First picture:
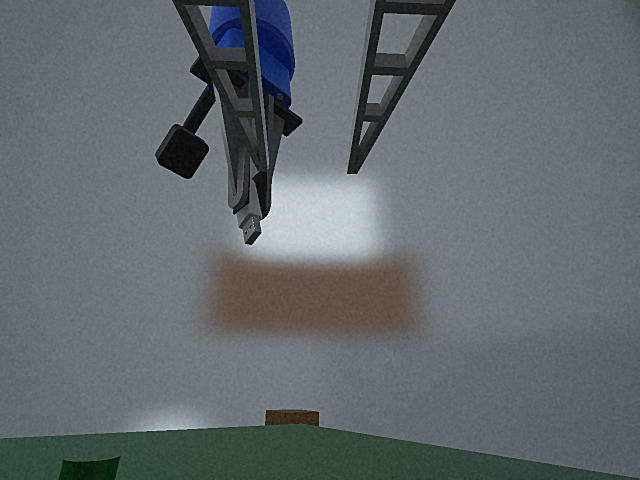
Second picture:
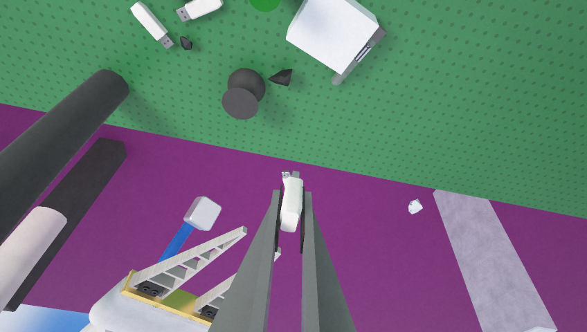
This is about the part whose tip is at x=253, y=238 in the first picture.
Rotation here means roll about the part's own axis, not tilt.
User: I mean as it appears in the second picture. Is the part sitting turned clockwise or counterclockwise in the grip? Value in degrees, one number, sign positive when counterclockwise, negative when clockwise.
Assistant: -7
